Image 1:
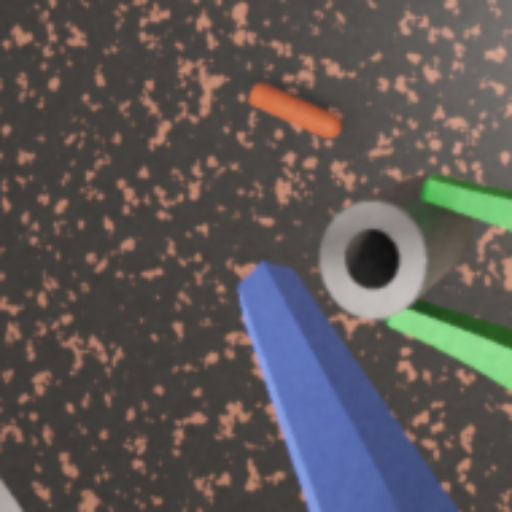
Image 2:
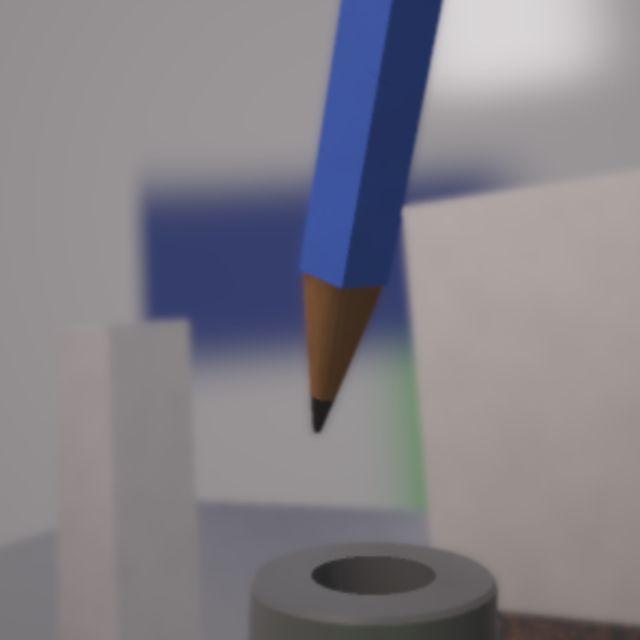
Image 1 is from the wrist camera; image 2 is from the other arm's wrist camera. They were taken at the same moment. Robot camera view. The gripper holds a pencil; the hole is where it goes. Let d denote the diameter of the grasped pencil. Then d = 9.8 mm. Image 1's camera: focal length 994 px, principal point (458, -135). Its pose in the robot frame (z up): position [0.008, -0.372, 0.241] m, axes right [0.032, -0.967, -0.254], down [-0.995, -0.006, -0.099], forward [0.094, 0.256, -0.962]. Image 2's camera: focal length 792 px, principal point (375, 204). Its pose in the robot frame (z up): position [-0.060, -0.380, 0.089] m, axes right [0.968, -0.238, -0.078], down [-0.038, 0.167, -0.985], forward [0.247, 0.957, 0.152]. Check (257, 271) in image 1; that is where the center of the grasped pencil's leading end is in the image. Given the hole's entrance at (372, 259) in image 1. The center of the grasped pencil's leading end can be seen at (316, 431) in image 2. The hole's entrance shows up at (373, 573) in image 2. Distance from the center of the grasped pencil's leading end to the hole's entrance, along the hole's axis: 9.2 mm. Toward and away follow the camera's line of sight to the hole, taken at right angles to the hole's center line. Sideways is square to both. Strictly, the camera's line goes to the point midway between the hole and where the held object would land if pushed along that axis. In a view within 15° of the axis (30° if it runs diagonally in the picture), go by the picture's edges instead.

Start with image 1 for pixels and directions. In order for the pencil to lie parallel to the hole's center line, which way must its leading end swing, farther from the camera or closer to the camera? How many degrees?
closer, 27°
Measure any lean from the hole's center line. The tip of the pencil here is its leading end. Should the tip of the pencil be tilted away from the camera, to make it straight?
No
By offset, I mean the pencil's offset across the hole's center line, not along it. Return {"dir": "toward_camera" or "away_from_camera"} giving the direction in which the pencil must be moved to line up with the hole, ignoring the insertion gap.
{"dir": "toward_camera"}
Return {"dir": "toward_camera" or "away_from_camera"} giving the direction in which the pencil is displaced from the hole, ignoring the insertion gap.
{"dir": "away_from_camera"}
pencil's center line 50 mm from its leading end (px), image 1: (294, 345)
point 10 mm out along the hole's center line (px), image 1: (353, 271)
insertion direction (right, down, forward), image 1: [0.23, 0.18, 0.96]
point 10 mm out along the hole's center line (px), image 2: (374, 447)
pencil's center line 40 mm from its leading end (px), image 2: (383, 51)
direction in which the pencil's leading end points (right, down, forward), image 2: [-0.17, 0.93, 0.33]
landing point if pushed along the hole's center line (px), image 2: (315, 523)
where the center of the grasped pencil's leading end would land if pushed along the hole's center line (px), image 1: (278, 260)
